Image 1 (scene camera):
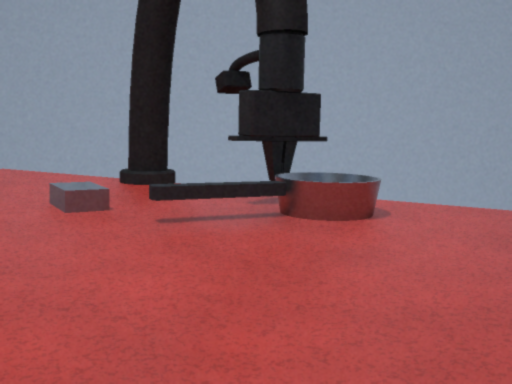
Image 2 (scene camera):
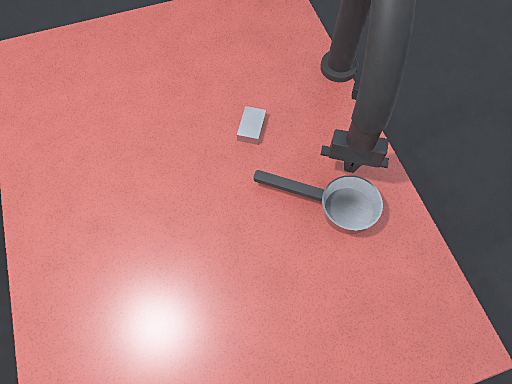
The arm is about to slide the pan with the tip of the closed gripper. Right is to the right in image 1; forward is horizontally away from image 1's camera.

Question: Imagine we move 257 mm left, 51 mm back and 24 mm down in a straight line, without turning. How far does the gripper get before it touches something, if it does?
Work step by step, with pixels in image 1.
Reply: Path of the gripper's tip: [278, 181] to [58, 201]
Height above the table: 30 mm to 5 mm
After 205 mm, a finger hits the steel block at [98, 184].
Answer: About 205 mm
